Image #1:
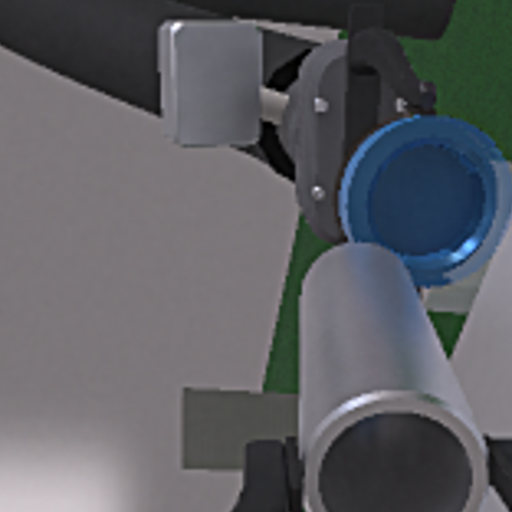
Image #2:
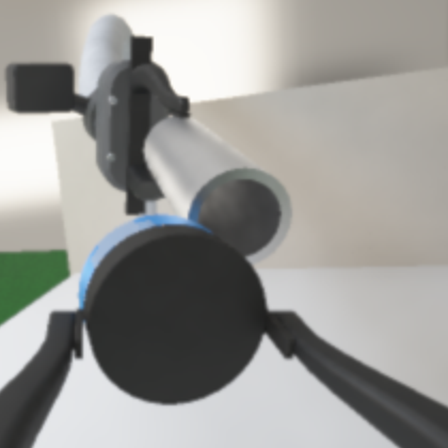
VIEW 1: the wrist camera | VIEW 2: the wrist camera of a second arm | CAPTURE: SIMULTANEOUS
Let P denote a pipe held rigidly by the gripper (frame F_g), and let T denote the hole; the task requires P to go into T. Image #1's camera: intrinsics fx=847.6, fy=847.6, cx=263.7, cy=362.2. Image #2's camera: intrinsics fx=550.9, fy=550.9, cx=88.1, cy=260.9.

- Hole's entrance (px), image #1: (430, 204)
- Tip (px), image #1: (357, 297)
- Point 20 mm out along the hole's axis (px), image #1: (452, 211)
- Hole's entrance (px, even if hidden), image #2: (156, 292)
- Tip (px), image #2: (239, 219)
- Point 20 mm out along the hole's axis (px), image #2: (142, 272)
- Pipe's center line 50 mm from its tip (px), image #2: (202, 177)
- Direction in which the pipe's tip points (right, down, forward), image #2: [0.03, 0.39, -0.92]
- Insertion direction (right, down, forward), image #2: [0.12, 0.27, -0.96]
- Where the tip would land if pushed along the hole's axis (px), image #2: (243, 221)
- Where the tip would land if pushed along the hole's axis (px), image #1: (355, 295)
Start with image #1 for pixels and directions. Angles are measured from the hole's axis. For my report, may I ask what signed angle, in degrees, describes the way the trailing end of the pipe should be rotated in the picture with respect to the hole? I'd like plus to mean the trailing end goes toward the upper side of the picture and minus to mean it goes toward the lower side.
+5°
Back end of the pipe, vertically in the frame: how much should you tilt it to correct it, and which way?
5°, up
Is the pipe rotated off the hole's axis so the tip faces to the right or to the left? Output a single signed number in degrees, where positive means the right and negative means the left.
7
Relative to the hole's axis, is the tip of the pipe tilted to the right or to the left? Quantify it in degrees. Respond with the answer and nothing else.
Right, 7°
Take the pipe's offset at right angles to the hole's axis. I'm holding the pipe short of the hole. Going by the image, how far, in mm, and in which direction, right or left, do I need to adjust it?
20 mm, right
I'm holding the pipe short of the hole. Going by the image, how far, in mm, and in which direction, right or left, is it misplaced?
20 mm, left
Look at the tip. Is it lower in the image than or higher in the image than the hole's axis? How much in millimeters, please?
Lower, 25 mm
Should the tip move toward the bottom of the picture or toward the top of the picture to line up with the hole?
Up
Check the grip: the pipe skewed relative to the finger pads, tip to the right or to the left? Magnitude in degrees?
Right, 3°
